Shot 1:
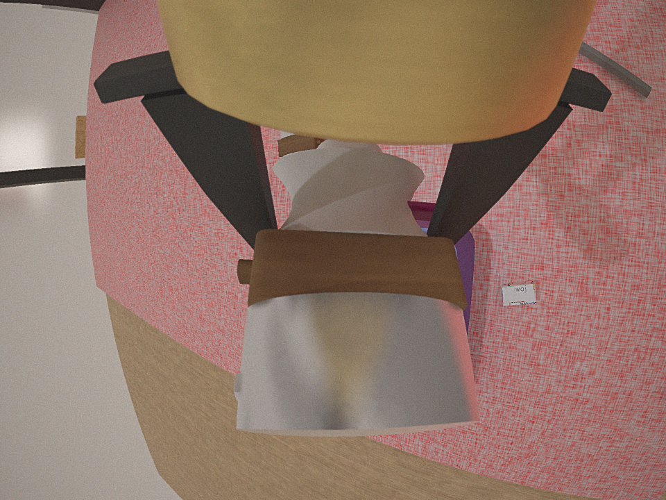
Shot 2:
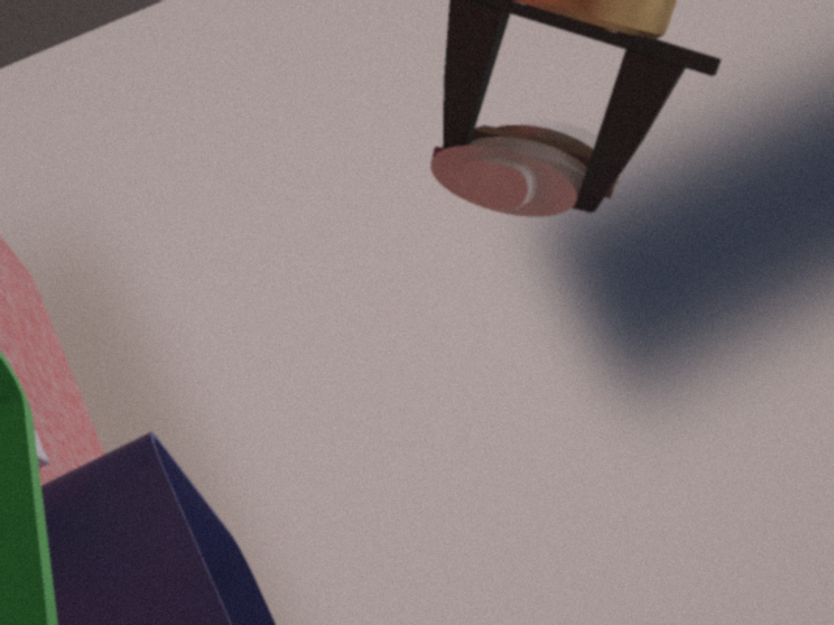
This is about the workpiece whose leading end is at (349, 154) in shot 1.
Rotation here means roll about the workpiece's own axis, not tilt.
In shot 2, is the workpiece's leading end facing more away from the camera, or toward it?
Toward
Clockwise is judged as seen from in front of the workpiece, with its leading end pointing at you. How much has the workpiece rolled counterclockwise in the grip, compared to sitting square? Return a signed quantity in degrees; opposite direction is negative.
5
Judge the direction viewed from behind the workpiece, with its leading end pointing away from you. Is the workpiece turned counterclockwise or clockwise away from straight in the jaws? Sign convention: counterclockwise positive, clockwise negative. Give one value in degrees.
-5
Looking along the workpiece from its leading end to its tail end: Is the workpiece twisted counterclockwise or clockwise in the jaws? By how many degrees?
Counterclockwise, 5°
